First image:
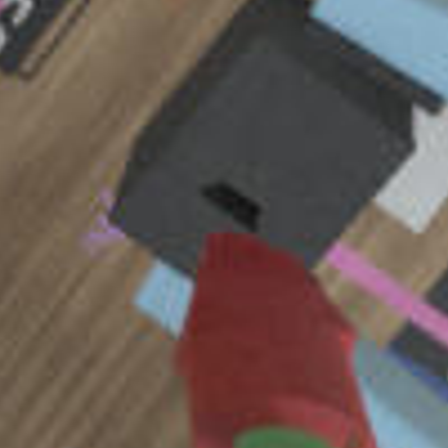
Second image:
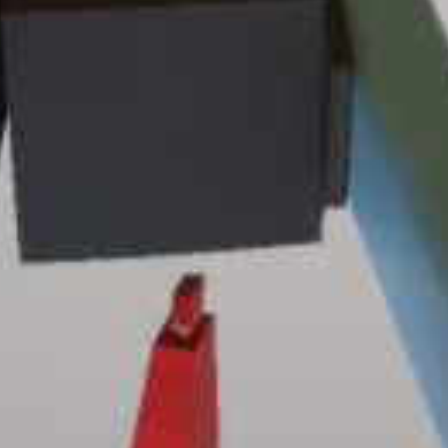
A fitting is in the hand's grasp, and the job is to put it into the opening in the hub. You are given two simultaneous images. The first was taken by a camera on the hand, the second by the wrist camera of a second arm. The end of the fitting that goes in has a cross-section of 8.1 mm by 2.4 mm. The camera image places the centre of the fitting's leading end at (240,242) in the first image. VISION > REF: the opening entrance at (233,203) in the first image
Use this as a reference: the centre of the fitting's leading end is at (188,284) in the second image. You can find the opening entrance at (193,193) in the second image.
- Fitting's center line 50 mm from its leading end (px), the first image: (284,438)
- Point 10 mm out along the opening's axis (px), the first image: (228,236)
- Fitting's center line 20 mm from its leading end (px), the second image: (175,423)
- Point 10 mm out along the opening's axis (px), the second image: (195,264)
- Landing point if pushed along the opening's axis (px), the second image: (185,199)
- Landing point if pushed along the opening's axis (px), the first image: (246,203)
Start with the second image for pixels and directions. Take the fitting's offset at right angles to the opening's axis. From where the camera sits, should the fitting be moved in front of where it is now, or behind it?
behind
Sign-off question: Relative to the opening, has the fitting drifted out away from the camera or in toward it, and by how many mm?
In toward the camera, 1 mm
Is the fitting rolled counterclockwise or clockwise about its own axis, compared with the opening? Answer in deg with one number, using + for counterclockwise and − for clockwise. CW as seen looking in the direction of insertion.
20
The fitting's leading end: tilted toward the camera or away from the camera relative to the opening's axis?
Away
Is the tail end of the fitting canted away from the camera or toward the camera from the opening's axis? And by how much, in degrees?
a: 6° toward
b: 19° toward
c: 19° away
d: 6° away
a
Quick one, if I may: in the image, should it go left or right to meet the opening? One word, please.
right
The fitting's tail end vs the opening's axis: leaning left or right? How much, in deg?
Left, 6°
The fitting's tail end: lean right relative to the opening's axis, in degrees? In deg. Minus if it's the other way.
-6
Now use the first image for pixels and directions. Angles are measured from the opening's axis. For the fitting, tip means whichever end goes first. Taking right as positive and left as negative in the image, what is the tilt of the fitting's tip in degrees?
-8°
